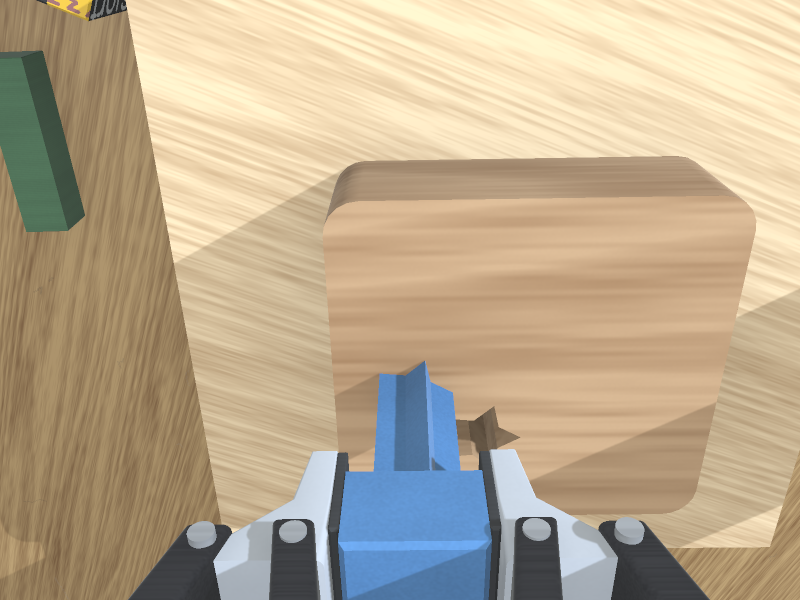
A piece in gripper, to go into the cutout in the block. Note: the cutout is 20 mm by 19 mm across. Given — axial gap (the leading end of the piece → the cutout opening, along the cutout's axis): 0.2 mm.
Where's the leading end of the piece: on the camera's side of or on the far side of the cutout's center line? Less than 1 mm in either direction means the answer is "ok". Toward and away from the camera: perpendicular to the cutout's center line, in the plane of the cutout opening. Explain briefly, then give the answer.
Leading end at [412, 392], cutout at [480, 437]
Gap along the axis ≈ 0.2 mm
Pushed straight in, it lands at [412, 392]
Its miss has a component of 50.2 px towards the camera
Scale that way ≈ 3.2 px/mm
Offset = 50.2 / 3.2 = 15.7 mm
Final answer: Camera's side
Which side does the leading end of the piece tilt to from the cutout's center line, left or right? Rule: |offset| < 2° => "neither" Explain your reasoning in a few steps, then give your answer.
Leading end at [412, 392]
50 mm back along its center line: [414, 545]
If it were straight, that would be at [414, 545]
The difference has a component of 0.0 px left
At about 5.34 px/mm, that's 0.0 / 5.34 = 0.0 mm
Its tail end leans asin(0.0 / 50) = 0° that way
Final answer: neither
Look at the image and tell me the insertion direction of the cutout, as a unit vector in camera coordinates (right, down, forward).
[0.01, -0.47, 0.88]
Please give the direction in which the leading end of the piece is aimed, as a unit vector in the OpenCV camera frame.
[0.01, -0.47, 0.88]
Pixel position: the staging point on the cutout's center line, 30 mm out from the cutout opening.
[492, 523]
